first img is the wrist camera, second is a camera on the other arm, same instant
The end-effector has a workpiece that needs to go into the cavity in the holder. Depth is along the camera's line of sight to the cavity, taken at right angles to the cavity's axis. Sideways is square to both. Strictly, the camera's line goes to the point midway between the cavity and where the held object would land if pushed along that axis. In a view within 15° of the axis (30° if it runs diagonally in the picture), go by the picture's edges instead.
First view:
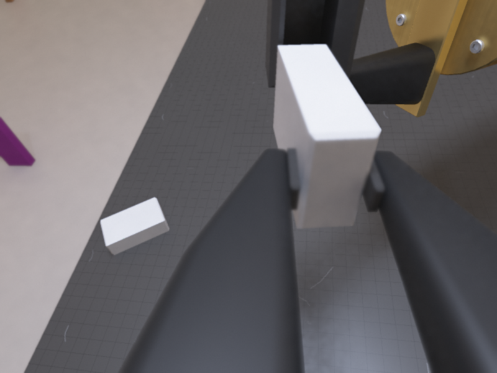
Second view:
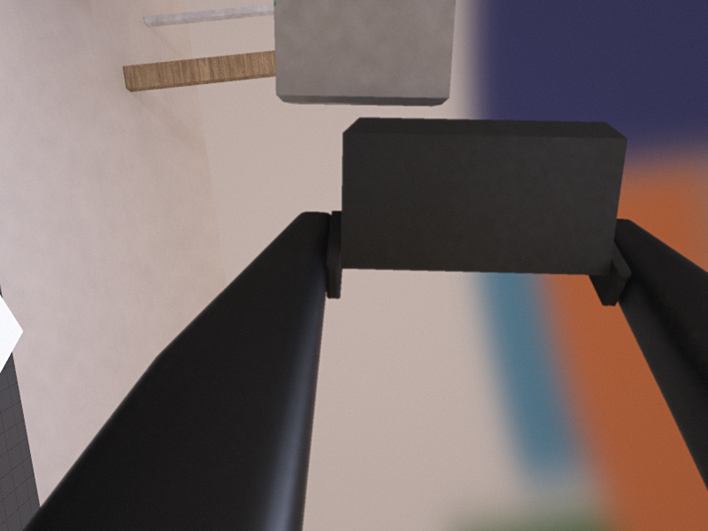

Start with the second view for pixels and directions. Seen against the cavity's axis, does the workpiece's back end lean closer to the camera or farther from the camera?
closer
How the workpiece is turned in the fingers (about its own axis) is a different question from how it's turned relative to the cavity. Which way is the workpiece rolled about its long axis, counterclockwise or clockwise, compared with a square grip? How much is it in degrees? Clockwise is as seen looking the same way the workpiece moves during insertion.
0 deg
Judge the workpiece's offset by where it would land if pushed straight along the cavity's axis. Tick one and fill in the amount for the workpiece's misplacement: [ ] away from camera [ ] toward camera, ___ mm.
Away from camera, 0.7 mm
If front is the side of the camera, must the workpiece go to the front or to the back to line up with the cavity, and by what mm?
To the front, 0.7 mm.
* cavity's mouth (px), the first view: (309, 22)
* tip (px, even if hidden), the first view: (296, 87)
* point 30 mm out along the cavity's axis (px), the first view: (329, 65)
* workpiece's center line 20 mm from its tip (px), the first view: (309, 121)
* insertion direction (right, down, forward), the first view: [-0.02, -0.66, 0.75]
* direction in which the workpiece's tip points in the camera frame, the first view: [-0.07, -0.66, 0.75]
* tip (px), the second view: (362, 104)
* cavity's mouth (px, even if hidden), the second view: (473, 124)
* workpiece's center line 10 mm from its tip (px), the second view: (364, 40)
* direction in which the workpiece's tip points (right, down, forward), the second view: [-0.02, 0.96, 0.28]
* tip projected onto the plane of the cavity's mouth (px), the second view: (362, 122)
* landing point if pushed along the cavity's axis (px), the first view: (295, 83)
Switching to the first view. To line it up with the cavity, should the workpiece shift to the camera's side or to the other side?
the camera's side
